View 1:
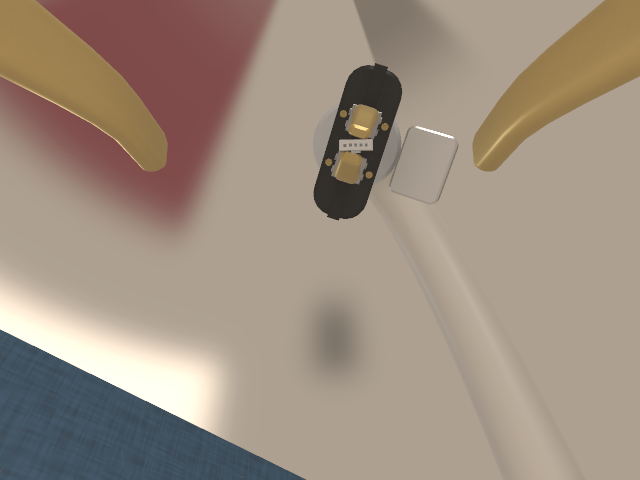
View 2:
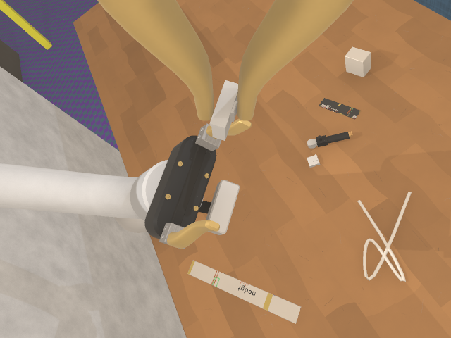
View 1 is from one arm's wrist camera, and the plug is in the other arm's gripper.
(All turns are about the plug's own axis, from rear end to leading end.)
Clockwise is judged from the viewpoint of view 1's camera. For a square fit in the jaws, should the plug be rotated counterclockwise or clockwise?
Clockwise

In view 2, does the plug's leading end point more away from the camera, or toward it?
Away

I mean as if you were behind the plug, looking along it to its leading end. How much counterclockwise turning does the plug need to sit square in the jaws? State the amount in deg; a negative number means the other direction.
18

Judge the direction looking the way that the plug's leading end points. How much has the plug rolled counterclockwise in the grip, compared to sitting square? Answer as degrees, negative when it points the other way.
-18

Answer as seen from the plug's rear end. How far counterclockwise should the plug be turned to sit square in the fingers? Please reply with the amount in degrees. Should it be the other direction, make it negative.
18
